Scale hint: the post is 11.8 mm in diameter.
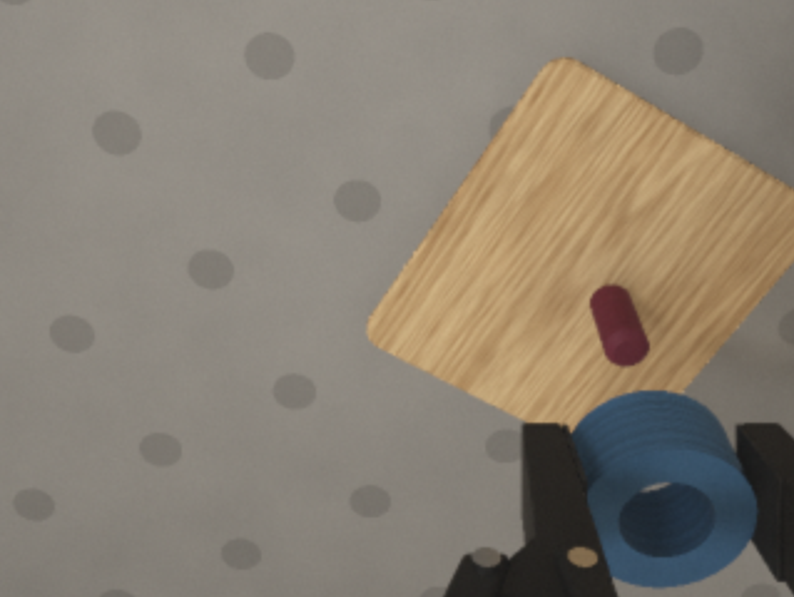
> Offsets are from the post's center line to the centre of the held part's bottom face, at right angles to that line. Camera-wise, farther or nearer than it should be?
Farther

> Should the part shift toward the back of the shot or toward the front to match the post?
Toward the front

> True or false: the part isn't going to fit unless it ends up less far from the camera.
True

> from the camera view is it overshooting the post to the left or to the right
to the left

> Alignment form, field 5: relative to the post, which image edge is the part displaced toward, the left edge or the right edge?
Left edge

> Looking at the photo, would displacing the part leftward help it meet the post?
No
